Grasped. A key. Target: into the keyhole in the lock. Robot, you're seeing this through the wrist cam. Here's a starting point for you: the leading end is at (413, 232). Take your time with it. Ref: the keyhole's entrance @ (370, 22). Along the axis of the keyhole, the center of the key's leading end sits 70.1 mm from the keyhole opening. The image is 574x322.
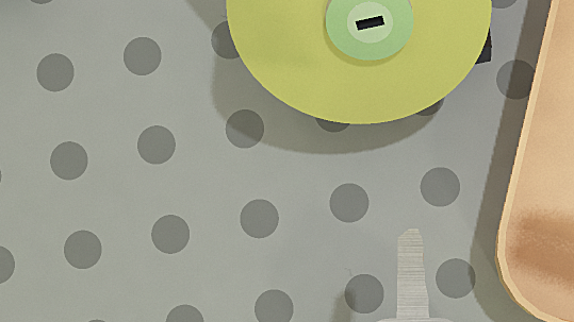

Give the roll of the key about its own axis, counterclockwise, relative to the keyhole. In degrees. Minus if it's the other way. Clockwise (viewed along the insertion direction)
-10
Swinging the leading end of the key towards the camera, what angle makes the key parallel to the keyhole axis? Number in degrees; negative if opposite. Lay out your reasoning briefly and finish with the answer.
If it were straight, the key would be seen about 49° from end-on
It's seen about 46° from end-on
Its back end leans 49 - 46 = 3° closer to the camera, so its leading end points farther from the camera
So: 3
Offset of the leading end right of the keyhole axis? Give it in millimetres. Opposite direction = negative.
4.5
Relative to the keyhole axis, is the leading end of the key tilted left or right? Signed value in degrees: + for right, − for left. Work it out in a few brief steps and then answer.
Leading end at (413, 232)
20 mm back along its center line: (413, 291)
If it were straight, that would be at (421, 294)
The difference has a component of 7.9 px left
At about 4.09 px/mm, that's 7.9 / 4.09 = 1.9 mm
Its back end leans asin(1.9 / 20) = 5° that way, so its leading end points right
So: 5
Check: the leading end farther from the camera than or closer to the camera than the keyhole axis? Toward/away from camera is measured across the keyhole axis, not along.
farther
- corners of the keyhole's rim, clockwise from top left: (355, 21), (382, 15), (384, 24), (357, 30)
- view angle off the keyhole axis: 33 deg
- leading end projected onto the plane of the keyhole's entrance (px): (390, 68)
